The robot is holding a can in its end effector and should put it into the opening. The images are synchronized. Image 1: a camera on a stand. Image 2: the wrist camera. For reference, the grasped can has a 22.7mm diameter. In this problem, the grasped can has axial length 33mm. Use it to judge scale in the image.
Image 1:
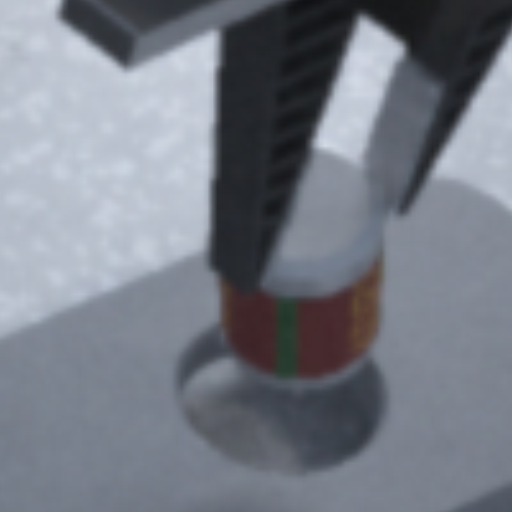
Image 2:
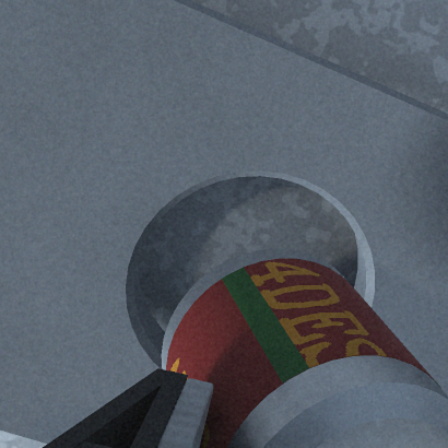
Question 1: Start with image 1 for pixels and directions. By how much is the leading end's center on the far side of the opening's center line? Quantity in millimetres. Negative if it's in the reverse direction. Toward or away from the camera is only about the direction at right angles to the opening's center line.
-0.3
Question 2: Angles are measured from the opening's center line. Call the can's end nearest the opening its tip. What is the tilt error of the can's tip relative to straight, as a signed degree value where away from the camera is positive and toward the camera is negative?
+11°
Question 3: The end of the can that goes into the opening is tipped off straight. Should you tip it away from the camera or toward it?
toward
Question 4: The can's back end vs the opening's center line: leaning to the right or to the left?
left
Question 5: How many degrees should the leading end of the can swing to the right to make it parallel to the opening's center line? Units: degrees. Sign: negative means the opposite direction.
-6
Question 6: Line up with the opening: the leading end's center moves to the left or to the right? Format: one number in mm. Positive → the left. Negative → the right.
0.5
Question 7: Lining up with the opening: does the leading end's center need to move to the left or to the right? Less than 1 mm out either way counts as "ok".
ok
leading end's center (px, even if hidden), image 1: (299, 329)
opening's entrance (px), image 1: (281, 393)
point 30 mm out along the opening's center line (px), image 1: (313, 252)
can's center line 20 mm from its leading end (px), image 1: (301, 253)
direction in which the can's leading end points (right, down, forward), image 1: [0.12, 0.46, 0.88]
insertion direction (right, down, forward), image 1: [-0.04, 0.60, 0.80]
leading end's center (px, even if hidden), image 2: (260, 335)
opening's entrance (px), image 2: (253, 289)
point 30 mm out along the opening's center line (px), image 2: (266, 414)
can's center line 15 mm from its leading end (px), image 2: (301, 405)
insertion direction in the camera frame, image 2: [-0.18, -0.24, 0.95]
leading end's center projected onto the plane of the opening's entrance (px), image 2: (254, 284)
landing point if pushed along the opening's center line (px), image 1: (284, 395)
